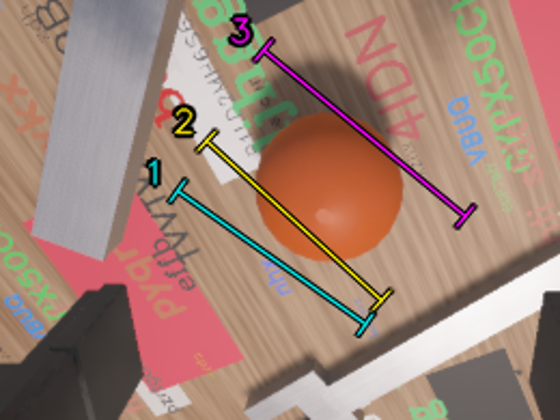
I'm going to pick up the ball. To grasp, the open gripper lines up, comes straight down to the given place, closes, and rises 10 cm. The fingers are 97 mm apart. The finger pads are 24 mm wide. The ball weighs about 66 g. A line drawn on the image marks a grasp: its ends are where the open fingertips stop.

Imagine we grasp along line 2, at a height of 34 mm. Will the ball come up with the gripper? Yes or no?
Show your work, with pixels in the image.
Open fingertips: (206, 141) and (381, 300)
Way in: clear.
The fingers overlap it by 24 mm from their tips.
Width at the pads: 55 mm
Once gripped, the pads press on it about 15° from head-on.
Weight: about 66 g
Center of mass: (329, 188), 18 mm horizontally from the middle of where it's gripped
The pads can hold that.
Answer: Yes
